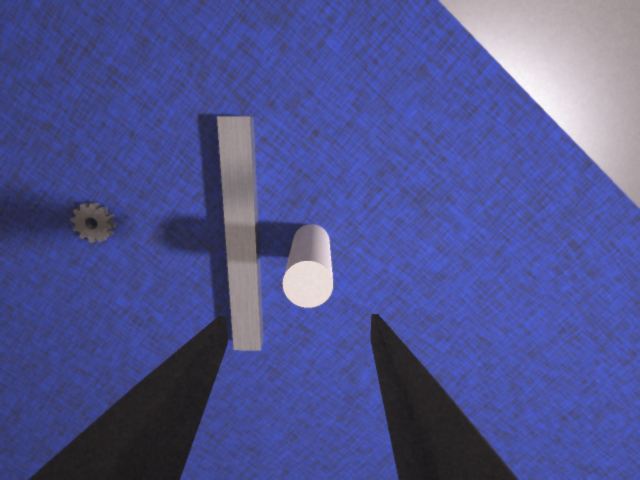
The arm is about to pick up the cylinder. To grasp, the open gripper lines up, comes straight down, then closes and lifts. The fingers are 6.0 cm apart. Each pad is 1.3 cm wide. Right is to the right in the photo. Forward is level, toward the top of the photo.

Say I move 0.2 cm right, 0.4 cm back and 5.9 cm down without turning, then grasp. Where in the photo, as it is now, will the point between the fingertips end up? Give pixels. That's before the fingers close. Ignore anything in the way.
[307, 281]

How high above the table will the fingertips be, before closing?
8.2 cm

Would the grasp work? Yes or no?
Yes
